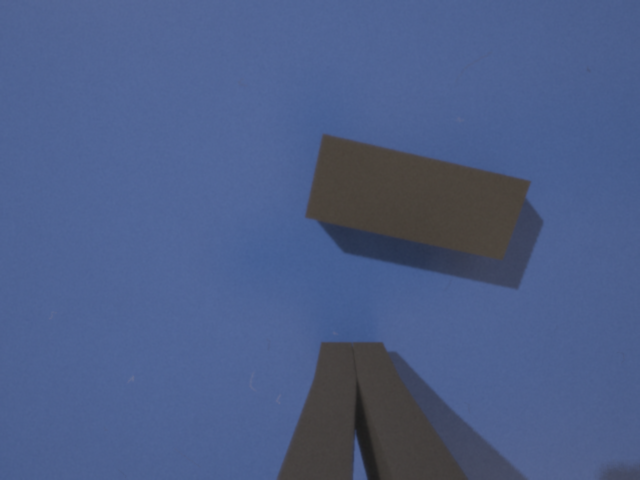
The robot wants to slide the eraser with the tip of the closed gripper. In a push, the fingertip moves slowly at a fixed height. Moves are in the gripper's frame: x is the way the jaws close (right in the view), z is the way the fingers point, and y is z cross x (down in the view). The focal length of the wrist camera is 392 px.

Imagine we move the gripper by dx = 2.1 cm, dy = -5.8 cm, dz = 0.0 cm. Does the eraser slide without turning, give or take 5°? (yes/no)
no

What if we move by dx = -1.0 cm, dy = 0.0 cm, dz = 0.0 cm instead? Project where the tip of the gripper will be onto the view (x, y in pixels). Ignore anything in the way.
(320, 367)

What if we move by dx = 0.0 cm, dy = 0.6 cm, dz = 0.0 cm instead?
(350, 383)
